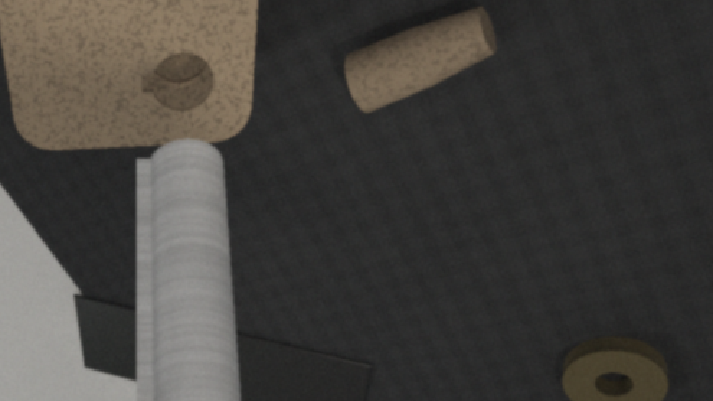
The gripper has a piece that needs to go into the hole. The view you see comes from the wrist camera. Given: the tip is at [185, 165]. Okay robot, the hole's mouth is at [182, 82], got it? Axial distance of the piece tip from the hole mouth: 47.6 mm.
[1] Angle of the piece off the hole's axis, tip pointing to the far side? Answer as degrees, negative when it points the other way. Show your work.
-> If it were straight, the piece would be seen about 33° from end-on
It's seen about 48° from end-on
Its rear end leans 48 - 33 = 15° to the far side, so its tip points to the near side
Answer: -15
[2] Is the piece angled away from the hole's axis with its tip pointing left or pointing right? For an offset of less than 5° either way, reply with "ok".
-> ok
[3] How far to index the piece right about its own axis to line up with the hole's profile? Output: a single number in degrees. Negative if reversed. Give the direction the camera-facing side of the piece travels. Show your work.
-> Across its tip, its midline runs from [142, 165] to [228, 166]
Matched to the hole, that would run from [143, 167] to [229, 164]
So it's rolled about 3° right
Answer: -3
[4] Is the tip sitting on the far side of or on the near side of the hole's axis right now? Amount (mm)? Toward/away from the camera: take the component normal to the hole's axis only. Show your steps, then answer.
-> Tip at [185, 165], hole at [182, 82]
Gap along the axis ≈ 47.6 mm
Pushed straight in, it lands at [175, 69]
Its miss has a component of 14.1 px to the near side
Scale that way ≈ 3.46 px/mm
Offset = 14.1 / 3.46 = 4.1 mm
Answer: Near side, 4.1 mm
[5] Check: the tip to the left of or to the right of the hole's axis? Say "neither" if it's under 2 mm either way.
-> neither
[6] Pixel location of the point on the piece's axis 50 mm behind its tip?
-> [194, 361]
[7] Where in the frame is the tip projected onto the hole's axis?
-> [194, 180]
